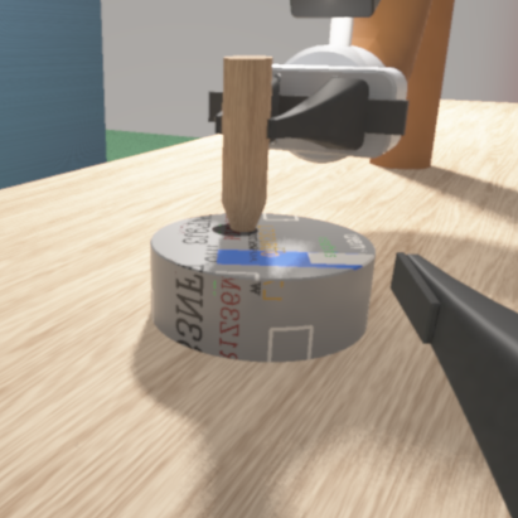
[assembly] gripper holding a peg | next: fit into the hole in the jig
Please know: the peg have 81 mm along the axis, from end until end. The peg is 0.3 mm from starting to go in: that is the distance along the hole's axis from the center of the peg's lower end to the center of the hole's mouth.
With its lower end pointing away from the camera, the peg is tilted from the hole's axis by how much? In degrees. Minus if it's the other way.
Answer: 2
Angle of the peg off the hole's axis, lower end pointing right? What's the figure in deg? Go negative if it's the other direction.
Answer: 1
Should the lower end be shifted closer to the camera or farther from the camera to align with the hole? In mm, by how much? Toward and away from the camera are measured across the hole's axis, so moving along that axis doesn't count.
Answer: Hard to tell from this view: somewhere between 5.0 mm closer and 5.0 mm farther. A closer look or another angle would help.
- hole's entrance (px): (234, 229)
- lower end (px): (243, 228)
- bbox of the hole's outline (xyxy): [211, 223, 258, 236]
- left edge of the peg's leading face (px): (231, 227)
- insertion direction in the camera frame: [-0.01, 0.93, 0.36]
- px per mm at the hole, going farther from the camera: 0.6
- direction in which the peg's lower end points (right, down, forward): [0.01, 0.92, 0.38]
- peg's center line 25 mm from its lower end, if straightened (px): (245, 178)
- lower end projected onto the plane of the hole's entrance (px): (243, 228)
